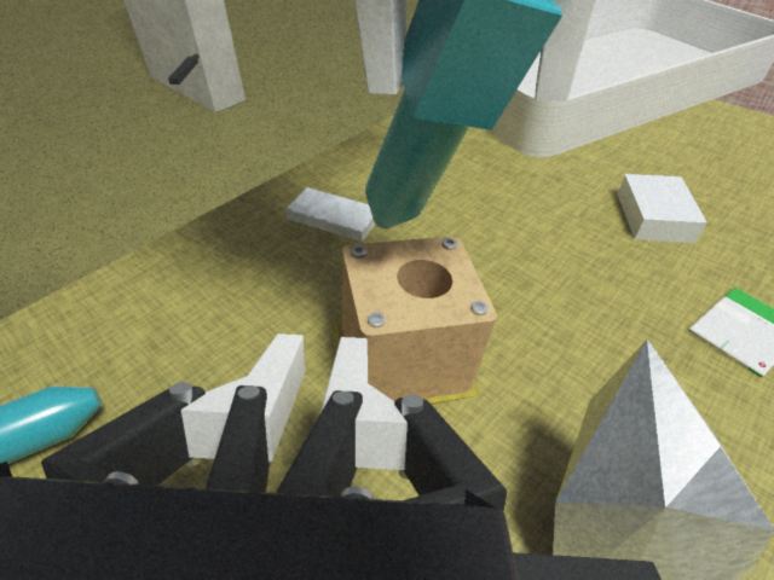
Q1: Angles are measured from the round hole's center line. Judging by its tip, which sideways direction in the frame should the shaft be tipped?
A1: Right

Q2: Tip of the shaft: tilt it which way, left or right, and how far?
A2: 15° to the right

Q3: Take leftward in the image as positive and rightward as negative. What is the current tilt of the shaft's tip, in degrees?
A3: 15°

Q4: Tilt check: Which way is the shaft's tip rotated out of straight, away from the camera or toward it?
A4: The tip is rotated 10° away from the camera.

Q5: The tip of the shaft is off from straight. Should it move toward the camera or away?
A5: toward

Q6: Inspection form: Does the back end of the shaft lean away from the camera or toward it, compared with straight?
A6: The back end leans 10° toward the camera.

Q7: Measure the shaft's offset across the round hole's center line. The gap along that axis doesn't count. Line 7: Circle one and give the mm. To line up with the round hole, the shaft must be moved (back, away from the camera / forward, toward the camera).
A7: Forward, toward the camera, 6.1 mm

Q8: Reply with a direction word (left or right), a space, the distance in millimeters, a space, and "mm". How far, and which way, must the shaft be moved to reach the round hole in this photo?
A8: right 16.9 mm

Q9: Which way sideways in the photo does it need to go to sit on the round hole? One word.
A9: right

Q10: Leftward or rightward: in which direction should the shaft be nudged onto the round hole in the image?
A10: Rightward
